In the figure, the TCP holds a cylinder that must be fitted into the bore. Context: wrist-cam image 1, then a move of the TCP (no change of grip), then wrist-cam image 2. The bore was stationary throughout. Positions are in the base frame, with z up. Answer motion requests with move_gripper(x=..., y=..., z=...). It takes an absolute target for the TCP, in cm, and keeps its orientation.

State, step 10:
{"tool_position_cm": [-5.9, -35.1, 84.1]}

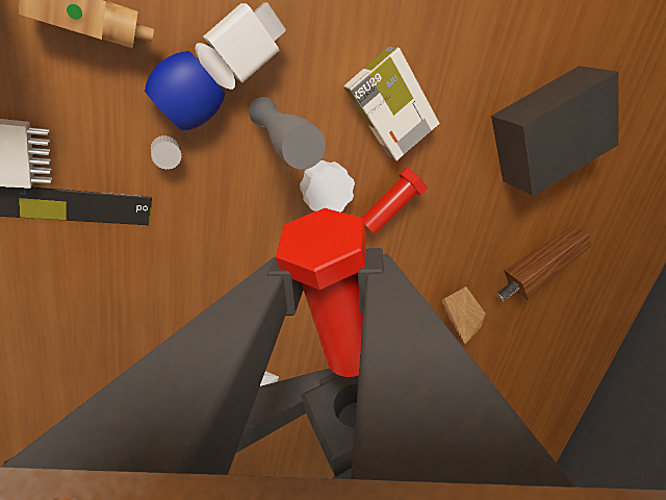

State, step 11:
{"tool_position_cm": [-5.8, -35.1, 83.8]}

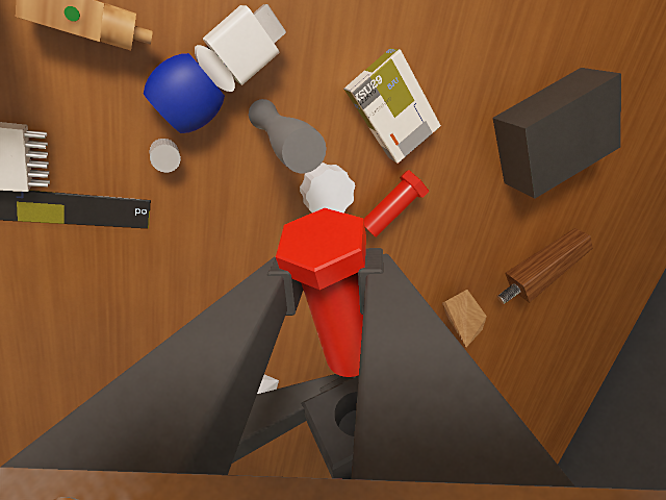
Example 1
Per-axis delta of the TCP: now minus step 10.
[0.1, 0.0, -0.3]
